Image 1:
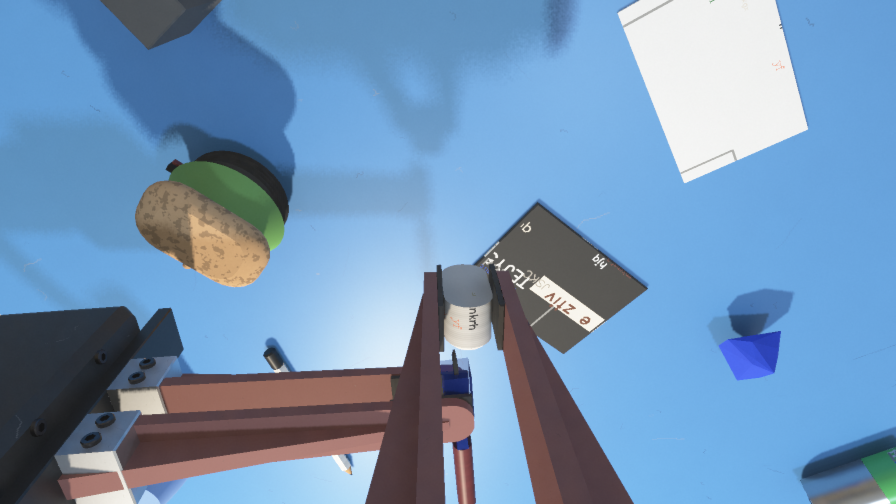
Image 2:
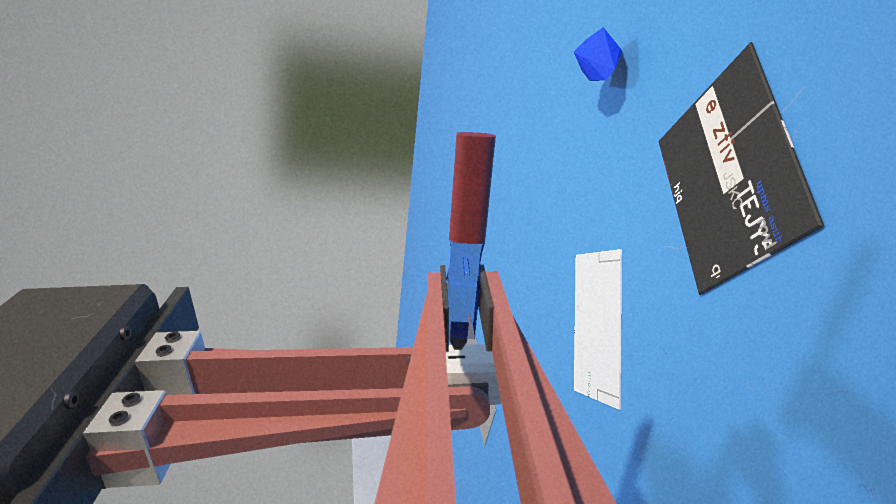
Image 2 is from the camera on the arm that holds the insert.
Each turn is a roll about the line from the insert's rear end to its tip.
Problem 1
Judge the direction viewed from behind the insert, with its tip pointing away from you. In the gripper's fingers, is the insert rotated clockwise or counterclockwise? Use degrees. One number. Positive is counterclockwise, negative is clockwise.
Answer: -1
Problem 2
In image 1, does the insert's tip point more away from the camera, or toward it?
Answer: toward
